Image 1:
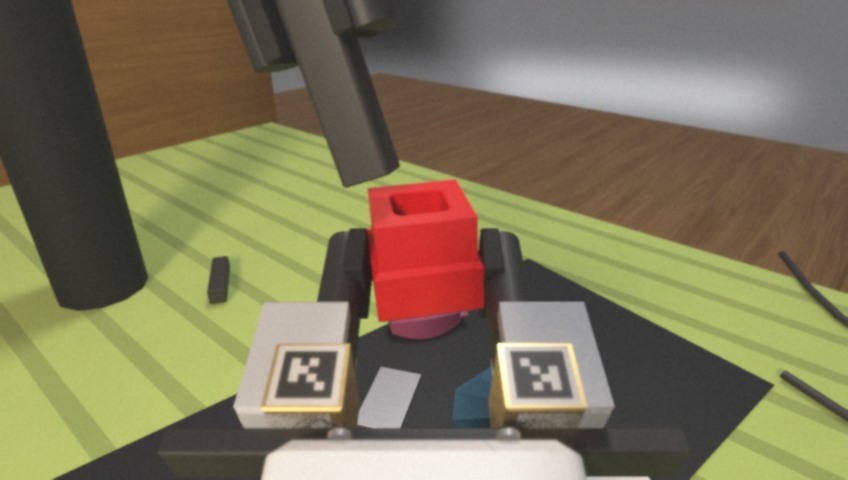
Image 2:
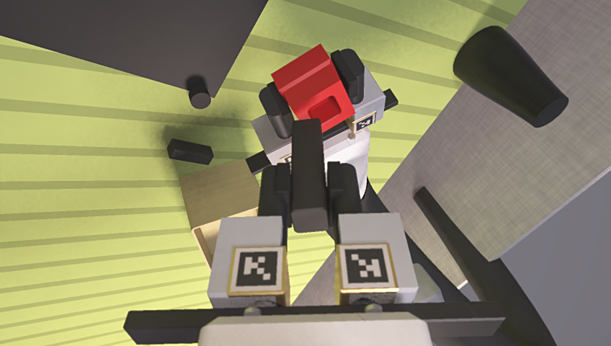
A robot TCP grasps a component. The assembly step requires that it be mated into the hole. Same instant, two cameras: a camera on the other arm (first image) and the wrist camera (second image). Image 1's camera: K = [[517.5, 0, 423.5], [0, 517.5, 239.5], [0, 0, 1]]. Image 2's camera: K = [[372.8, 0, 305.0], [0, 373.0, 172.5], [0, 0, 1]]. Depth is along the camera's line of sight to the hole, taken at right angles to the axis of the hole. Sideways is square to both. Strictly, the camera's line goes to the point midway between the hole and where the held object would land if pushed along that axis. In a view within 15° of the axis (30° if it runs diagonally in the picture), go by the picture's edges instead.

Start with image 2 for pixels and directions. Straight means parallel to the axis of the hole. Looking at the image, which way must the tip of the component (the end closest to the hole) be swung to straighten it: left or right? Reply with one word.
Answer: left
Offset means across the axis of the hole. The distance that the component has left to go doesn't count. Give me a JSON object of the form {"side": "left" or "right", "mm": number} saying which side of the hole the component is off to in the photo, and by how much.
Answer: {"side": "left", "mm": 12.3}
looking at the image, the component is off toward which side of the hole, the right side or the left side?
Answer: the left side
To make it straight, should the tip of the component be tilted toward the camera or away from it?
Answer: The tip should be tilted 15.9° toward the camera.
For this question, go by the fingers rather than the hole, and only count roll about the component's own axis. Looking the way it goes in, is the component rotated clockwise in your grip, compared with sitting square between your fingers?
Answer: No
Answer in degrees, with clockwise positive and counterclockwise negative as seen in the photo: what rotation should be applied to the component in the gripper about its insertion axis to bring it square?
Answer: +5.4°
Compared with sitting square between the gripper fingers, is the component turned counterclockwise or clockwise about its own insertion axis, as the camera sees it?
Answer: Counterclockwise
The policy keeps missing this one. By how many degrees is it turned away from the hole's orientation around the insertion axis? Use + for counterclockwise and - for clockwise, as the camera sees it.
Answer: -18.3°
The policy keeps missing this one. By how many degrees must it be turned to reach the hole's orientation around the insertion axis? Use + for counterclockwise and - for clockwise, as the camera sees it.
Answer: 18.3°
